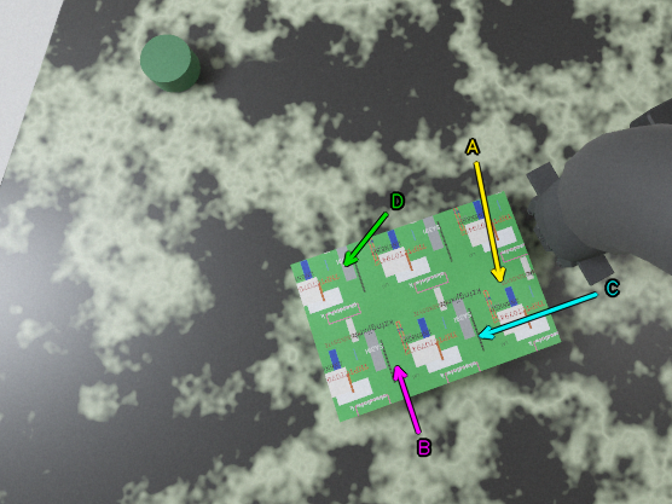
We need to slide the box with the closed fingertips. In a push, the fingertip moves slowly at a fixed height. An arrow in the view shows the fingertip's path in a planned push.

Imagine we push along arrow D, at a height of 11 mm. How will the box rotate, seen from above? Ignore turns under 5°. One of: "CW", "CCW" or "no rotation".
CCW
